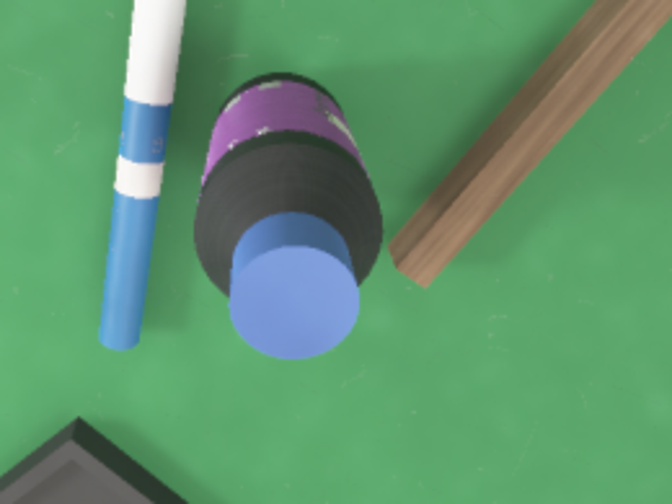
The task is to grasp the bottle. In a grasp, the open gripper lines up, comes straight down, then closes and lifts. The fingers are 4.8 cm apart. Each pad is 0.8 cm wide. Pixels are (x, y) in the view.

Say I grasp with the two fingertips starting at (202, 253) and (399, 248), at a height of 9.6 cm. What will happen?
It's held firmly, and lifts cleanly.
